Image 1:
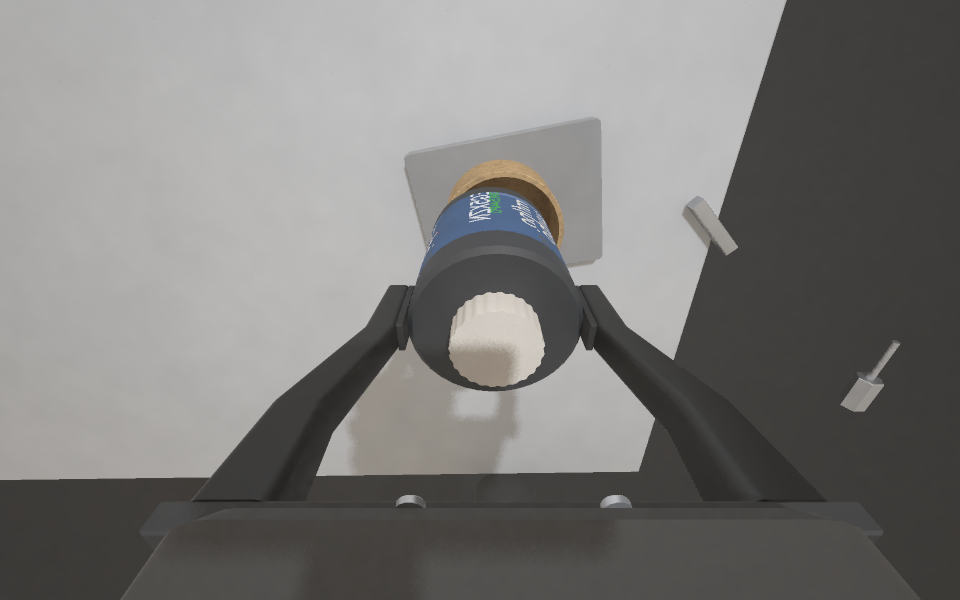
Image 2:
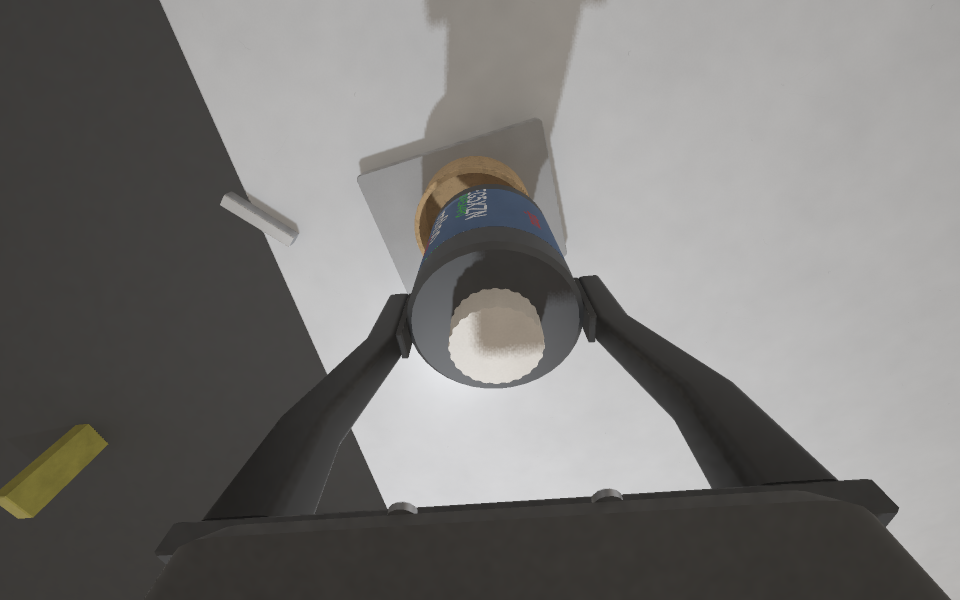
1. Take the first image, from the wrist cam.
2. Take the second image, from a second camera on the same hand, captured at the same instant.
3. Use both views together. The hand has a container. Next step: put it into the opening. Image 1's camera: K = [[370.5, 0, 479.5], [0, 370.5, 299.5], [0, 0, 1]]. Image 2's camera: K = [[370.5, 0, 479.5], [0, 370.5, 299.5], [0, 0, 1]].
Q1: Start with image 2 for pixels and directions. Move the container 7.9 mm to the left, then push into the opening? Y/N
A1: Yes. It's already straight, so go ahead.
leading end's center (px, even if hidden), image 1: x=490, y=245
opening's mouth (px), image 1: x=502, y=234
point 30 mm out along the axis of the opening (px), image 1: x=505, y=255
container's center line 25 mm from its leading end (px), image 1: x=491, y=264
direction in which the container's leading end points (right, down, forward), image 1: [0.00, -0.51, 0.86]
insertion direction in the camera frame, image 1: [0.00, -0.51, 0.86]
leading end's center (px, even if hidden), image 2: x=490, y=242
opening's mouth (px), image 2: x=475, y=231
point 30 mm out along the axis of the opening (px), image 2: x=475, y=251
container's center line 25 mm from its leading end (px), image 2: x=491, y=261
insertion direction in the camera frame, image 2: [0.00, -0.51, 0.86]
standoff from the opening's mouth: 18.0 mm
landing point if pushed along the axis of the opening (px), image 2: x=489, y=230
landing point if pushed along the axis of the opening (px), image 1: x=489, y=233

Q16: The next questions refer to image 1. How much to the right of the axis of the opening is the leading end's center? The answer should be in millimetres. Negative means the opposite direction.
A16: -7.8

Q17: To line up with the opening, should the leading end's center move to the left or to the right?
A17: right
